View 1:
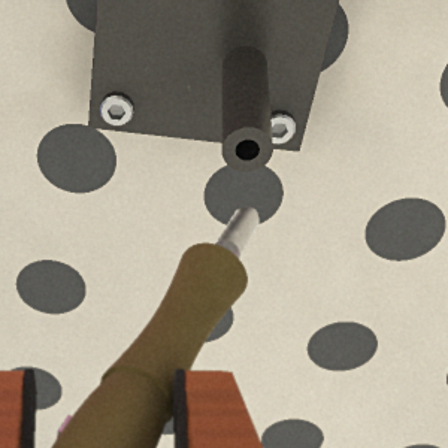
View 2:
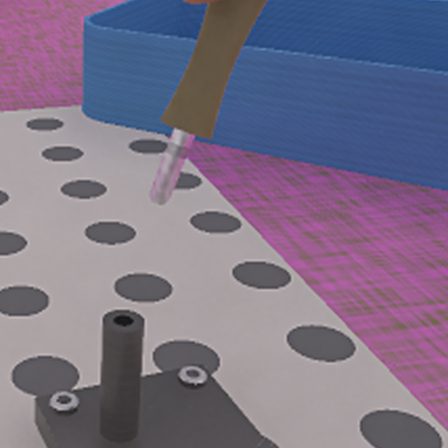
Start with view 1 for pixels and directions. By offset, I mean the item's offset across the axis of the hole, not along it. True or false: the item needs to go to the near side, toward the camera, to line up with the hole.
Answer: False
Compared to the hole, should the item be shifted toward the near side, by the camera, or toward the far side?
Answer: Toward the far side, 8.5 mm.
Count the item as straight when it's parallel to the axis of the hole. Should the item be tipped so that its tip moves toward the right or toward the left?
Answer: Its tip should move toward the left.
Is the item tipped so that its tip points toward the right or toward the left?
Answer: Its tip points toward the right.
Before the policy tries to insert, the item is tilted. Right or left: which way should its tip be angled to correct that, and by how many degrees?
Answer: Left, 21 degrees
